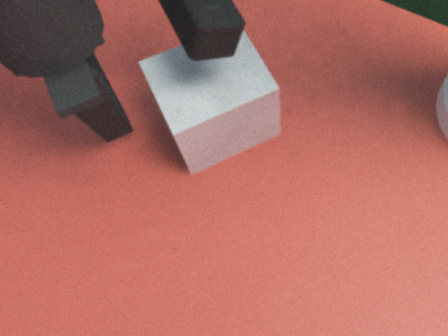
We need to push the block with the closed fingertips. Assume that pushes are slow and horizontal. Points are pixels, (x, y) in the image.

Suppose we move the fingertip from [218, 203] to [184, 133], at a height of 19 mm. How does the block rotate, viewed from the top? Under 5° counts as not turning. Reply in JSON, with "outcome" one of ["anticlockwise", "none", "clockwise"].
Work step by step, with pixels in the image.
In the image, it goes mostly up.
The center of mass is at [214, 100]. Projected to the push's height, it's at [216, 107].
The push's line passes left of the center of mass.
Pushing up, left of the center of mass, turns it clockwise.
Answer: {"outcome": "clockwise"}
